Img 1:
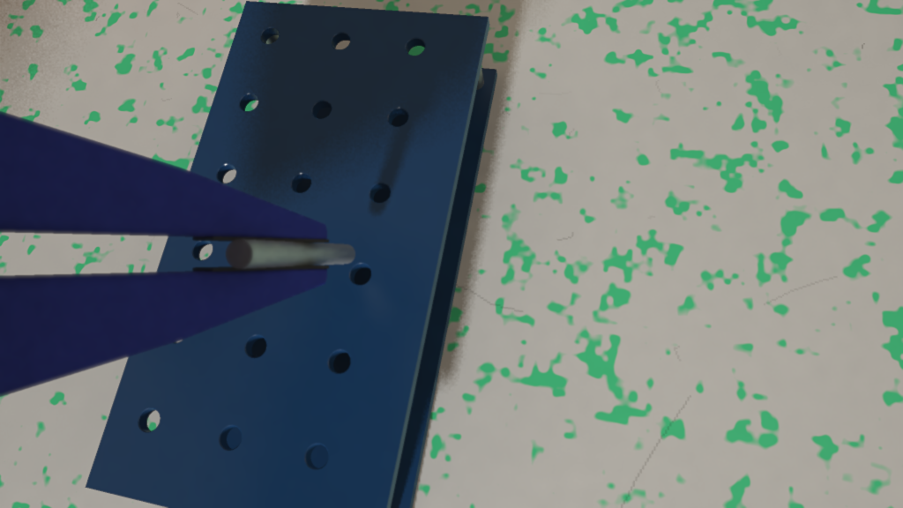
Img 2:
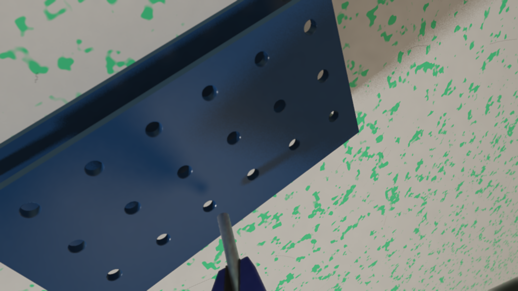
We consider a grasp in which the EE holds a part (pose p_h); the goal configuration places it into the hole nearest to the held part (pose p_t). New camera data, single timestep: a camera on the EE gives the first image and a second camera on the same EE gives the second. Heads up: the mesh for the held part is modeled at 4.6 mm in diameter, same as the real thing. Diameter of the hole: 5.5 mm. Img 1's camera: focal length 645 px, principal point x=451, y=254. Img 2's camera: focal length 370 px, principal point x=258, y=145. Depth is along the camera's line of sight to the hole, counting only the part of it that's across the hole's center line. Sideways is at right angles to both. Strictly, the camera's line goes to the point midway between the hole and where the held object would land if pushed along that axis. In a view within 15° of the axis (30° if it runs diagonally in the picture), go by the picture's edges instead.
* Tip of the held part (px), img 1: x=345, y=254
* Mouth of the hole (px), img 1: x=360, y=274
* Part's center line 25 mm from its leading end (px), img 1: x=303, y=254
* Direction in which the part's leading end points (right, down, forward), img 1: [0.17, 0.00, 0.99]
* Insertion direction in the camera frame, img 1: [0.15, 0.30, 0.94]
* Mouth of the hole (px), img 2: x=209, y=206
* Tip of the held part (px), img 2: x=223, y=216
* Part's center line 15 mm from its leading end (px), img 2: x=230, y=249
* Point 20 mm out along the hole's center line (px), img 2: x=231, y=238
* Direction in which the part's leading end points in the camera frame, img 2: [-0.25, -0.63, 0.73]
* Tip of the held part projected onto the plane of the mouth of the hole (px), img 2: x=212, y=201
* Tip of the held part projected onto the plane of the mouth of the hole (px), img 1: x=358, y=265

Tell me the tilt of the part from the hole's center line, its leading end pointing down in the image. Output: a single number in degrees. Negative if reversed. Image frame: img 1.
-18

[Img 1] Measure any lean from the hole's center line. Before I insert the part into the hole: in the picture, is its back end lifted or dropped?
Dropped

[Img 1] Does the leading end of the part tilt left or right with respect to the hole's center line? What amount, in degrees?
Right, 2 degrees

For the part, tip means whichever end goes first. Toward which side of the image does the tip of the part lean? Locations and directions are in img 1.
Right

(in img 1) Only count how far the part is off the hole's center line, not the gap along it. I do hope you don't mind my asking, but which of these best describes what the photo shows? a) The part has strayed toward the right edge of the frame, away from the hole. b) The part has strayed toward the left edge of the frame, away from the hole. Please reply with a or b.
b

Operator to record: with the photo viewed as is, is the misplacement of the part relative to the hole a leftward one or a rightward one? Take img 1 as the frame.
Leftward

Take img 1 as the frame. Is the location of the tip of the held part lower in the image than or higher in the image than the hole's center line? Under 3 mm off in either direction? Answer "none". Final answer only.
none

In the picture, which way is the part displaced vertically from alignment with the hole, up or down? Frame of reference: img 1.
Up

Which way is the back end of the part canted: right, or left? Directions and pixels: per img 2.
It's canted left.

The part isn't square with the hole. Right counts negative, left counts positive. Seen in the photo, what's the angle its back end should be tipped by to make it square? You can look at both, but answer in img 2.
-18°
